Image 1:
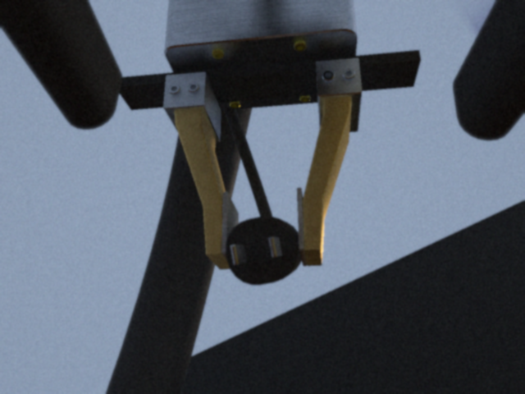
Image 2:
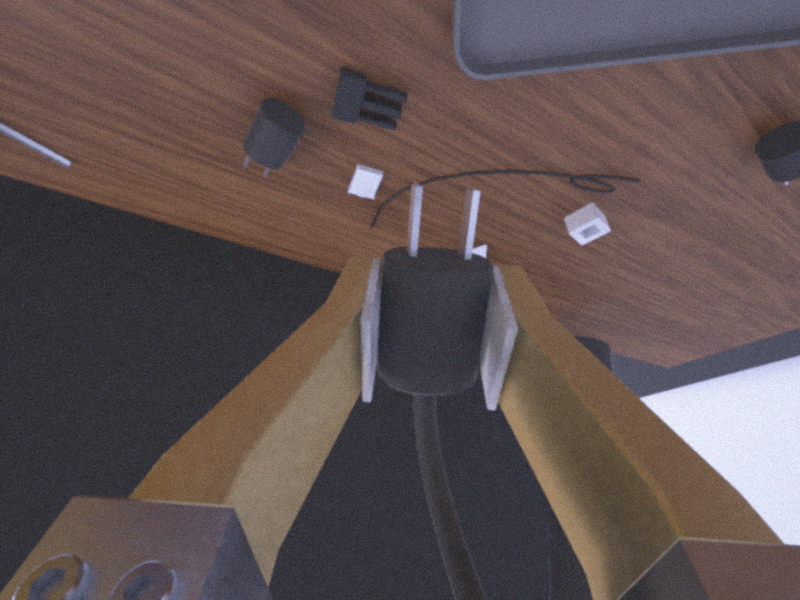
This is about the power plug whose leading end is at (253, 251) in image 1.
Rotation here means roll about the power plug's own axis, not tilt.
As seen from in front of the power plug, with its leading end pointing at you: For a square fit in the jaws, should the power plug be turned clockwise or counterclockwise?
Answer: clockwise
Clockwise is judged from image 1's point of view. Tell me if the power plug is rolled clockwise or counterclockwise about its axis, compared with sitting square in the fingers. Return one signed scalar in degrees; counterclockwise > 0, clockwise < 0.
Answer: 8
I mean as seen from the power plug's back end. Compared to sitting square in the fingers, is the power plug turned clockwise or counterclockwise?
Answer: clockwise
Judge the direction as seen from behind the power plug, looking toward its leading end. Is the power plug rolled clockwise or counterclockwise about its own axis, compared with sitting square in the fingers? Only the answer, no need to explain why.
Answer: clockwise
